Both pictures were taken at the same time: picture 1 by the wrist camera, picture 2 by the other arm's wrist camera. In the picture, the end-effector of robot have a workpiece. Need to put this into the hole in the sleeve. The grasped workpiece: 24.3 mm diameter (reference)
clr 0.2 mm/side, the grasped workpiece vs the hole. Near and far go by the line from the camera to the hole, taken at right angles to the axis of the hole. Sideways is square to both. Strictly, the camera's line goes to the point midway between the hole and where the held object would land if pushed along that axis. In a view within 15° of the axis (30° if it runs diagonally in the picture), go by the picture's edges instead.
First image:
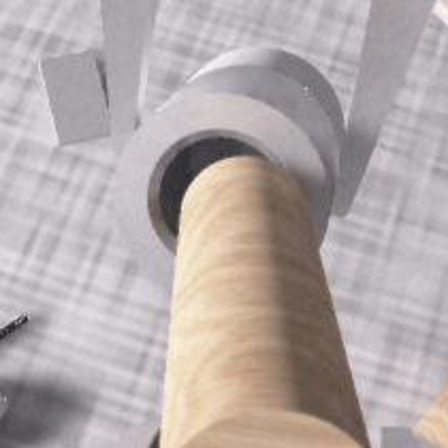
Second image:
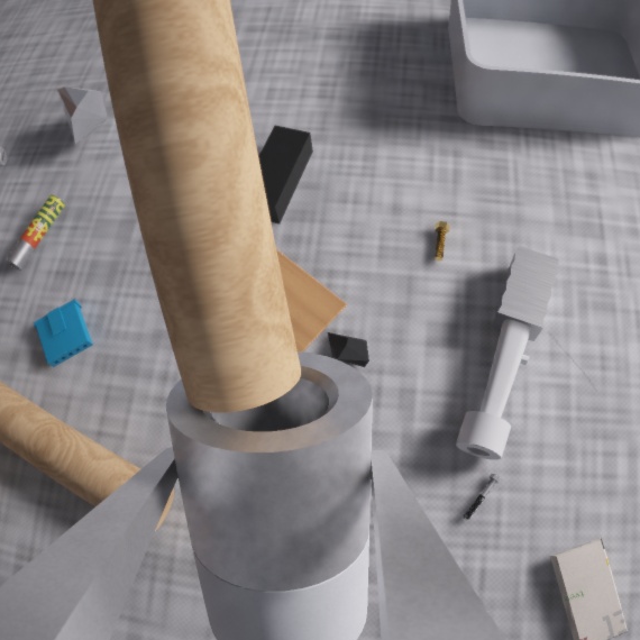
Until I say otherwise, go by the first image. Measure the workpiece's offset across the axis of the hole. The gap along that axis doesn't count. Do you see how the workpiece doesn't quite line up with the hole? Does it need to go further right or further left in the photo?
It needs to go further left.
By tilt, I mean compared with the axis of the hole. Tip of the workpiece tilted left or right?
Left
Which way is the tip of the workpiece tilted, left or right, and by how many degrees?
Left, 8 degrees
